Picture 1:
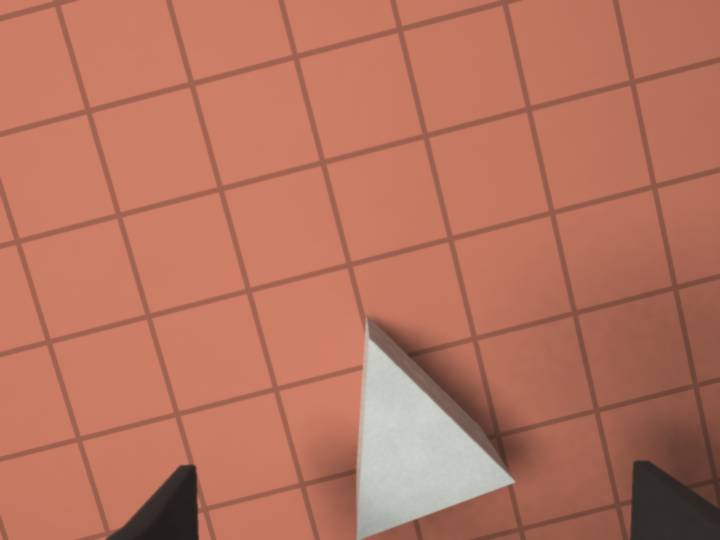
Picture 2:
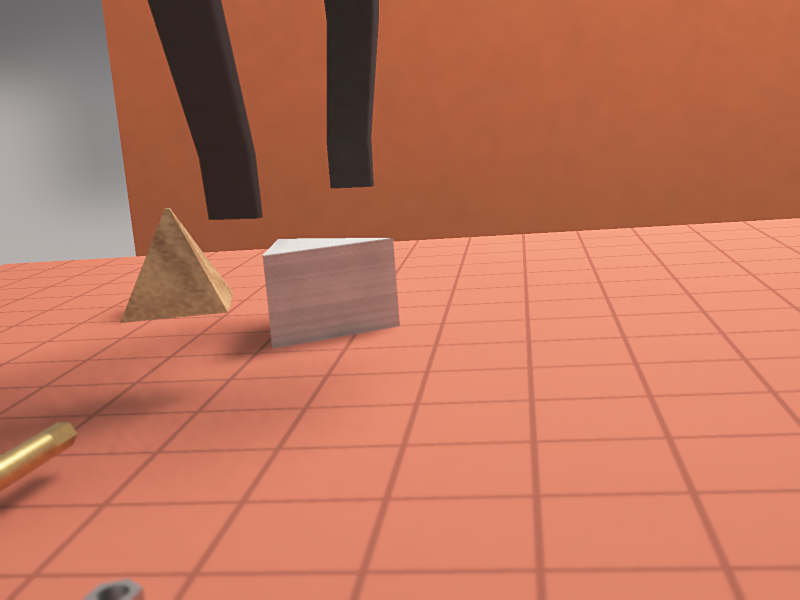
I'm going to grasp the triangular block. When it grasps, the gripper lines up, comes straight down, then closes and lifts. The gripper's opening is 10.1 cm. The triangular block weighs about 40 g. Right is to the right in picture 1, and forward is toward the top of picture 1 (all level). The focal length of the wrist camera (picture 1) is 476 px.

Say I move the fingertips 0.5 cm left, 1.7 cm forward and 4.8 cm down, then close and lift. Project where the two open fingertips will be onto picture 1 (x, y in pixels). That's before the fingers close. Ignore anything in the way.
(229, 374) and (534, 372)

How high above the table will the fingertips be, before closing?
0.7 cm

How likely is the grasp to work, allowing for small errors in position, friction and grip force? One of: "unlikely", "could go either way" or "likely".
likely

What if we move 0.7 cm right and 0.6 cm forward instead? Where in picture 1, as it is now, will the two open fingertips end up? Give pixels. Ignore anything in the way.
(228, 485) and (663, 481)

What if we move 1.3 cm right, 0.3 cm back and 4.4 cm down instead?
(282, 438) and (591, 435)

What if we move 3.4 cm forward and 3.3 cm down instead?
(231, 333) and (572, 331)

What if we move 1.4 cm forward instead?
(196, 450) and (633, 446)

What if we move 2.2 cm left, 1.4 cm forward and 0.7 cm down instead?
(115, 436) and (527, 432)
